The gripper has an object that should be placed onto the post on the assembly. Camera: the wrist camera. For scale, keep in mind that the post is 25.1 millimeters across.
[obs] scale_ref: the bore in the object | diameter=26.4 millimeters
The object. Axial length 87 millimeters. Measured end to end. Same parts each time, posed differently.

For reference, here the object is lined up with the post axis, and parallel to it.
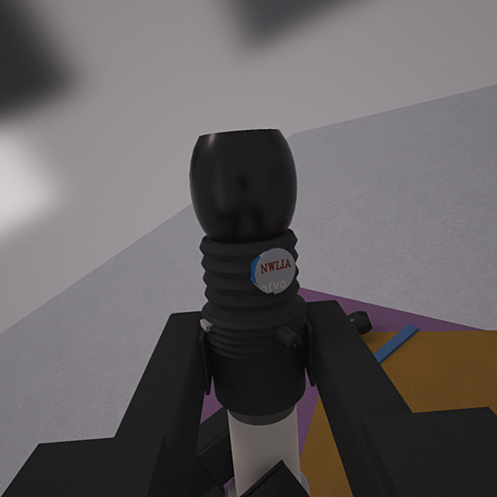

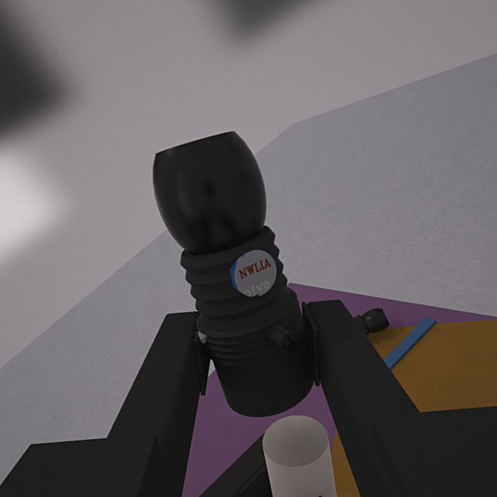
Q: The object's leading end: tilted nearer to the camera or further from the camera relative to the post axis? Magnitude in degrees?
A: further, 1°
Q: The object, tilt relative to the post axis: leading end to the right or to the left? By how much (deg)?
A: right, 6°
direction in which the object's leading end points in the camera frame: [0.27, 0.93, 0.26]

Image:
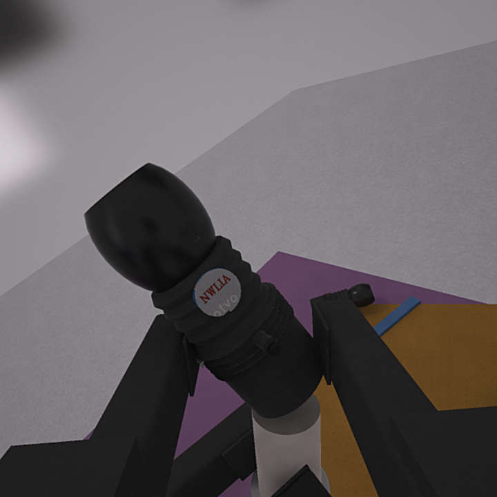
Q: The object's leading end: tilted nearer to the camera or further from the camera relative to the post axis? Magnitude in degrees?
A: further, 3°
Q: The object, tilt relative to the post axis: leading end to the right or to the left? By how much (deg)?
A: right, 33°
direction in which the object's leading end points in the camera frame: [0.61, 0.74, 0.28]

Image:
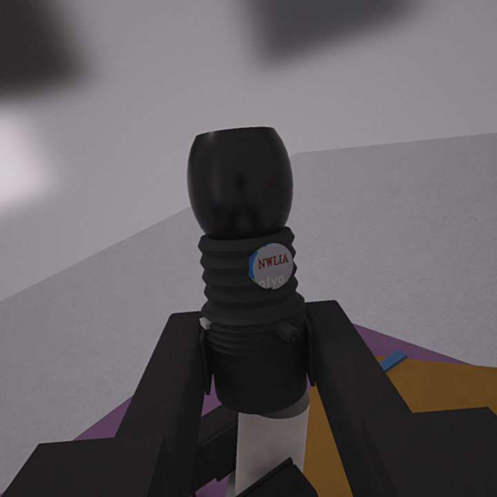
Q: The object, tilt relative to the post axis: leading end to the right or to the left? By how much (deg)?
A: right, 9°
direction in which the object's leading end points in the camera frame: [0.10, 0.97, 0.20]

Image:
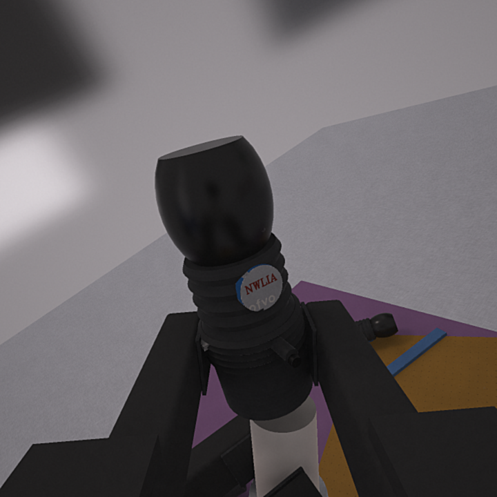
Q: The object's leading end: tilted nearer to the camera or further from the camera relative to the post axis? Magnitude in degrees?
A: further, 8°
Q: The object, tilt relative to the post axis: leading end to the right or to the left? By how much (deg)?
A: right, 9°
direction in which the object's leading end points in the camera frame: [0.24, 0.90, 0.37]
